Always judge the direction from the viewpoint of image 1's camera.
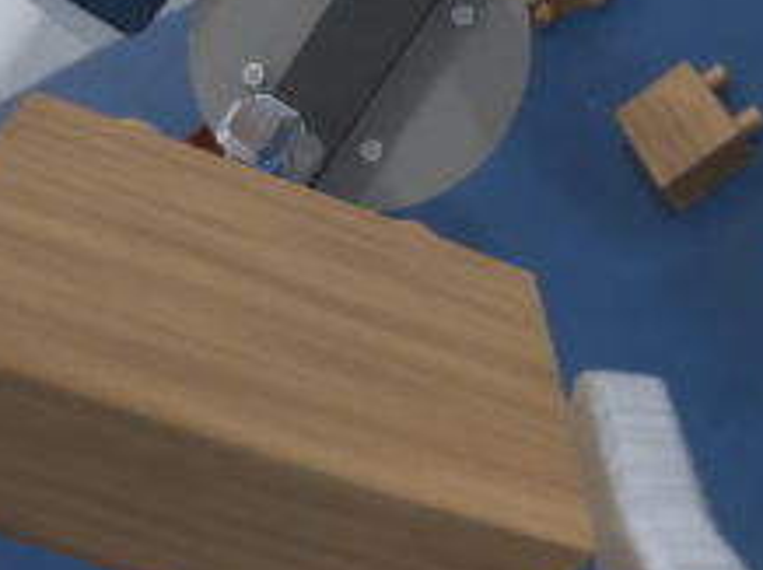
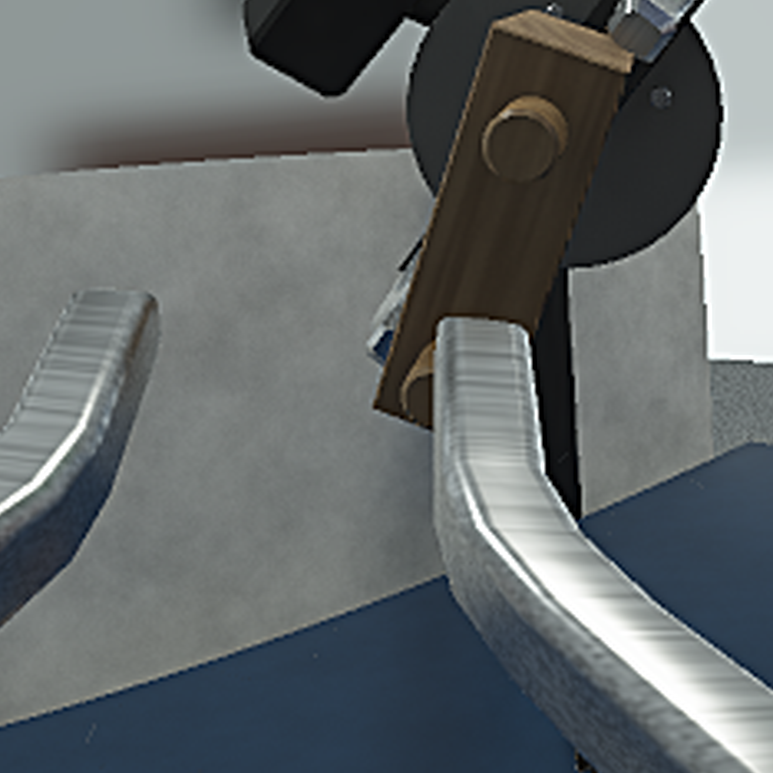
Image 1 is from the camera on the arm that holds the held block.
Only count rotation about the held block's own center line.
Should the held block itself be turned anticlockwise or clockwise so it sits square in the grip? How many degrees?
18° anticlockwise
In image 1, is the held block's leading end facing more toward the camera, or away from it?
Away
